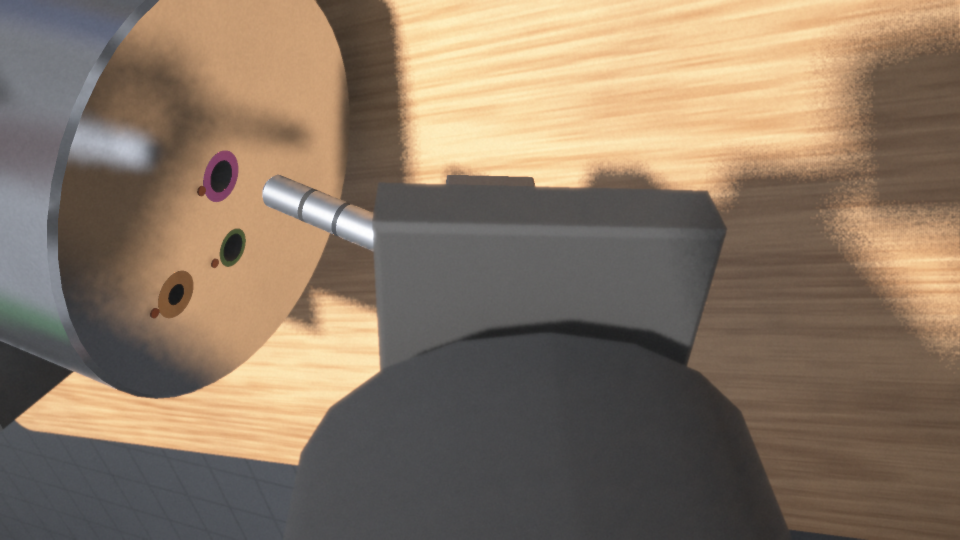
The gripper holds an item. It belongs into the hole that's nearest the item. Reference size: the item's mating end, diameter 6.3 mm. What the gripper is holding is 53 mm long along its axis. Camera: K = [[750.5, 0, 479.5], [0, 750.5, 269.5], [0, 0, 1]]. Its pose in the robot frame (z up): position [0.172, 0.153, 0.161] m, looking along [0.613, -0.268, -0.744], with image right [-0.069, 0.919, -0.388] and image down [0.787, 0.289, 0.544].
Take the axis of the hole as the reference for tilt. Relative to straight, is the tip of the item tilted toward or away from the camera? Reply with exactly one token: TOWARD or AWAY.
AWAY
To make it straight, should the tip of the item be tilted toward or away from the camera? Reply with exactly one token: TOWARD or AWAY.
TOWARD
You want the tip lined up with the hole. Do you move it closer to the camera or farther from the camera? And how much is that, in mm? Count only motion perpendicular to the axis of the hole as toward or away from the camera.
Farther, 4 mm
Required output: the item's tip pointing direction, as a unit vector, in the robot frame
[-0.03, -1.00, -0.09]
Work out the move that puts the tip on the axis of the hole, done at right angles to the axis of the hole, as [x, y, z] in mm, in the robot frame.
[2.7, 0.0, -2.7]
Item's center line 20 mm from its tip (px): (358, 225)
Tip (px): (270, 189)
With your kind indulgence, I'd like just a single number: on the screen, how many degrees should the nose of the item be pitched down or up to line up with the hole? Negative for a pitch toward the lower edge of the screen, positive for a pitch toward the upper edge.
-4.7°
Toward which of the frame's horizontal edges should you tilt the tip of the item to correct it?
Toward the bottom edge
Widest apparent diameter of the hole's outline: 33 px
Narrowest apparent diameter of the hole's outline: 21 px
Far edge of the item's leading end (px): (277, 191)
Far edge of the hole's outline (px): (230, 179)
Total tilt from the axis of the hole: 5.6 degrees
